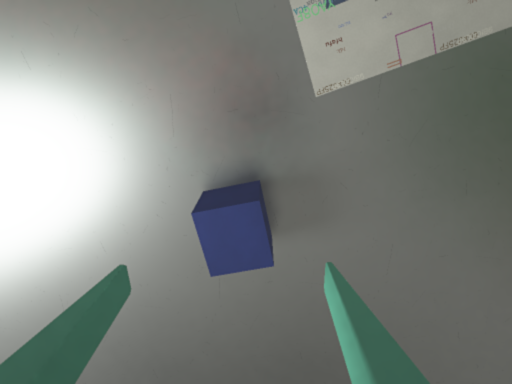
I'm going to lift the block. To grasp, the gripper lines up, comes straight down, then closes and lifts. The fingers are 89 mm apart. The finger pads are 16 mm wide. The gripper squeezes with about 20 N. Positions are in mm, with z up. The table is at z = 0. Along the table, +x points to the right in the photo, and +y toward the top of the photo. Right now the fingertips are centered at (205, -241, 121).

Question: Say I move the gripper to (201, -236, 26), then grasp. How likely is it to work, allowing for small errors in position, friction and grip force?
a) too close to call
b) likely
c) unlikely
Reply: a

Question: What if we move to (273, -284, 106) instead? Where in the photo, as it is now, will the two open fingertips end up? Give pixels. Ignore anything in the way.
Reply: (274, 328) and (439, 327)

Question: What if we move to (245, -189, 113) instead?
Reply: (214, 162) and (429, 158)

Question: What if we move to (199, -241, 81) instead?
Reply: (147, 235) and (300, 233)

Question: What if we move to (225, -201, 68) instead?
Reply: (191, 163) and (346, 160)

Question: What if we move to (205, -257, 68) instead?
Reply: (167, 247) and (306, 246)

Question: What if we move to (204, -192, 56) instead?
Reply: (161, 143) and (308, 140)

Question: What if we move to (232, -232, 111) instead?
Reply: (191, 249) and (380, 246)

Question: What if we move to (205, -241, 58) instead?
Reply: (169, 218) and (305, 216)
